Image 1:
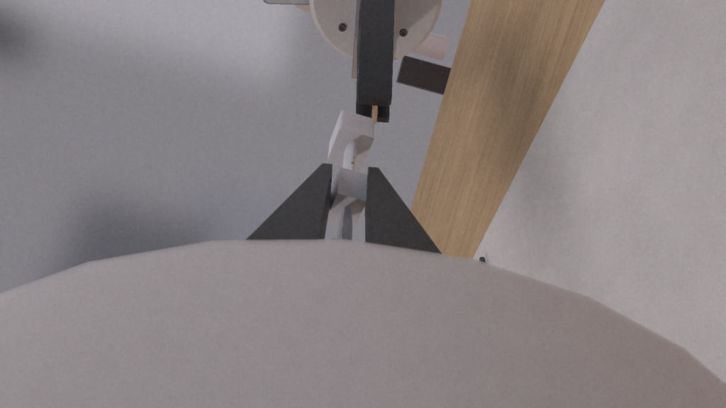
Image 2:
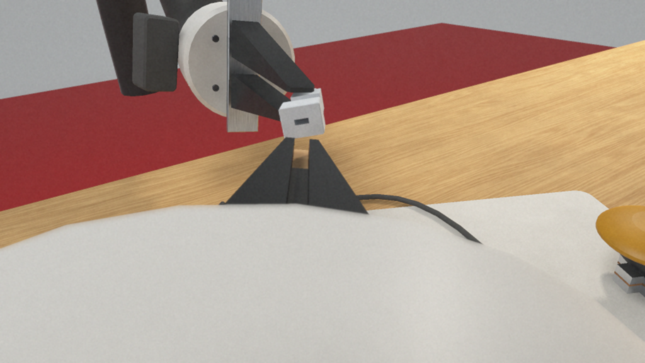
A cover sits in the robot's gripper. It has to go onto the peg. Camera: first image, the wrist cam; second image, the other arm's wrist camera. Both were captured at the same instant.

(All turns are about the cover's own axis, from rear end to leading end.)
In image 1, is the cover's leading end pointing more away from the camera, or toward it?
Away
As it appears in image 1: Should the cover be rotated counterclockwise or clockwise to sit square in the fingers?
Counterclockwise
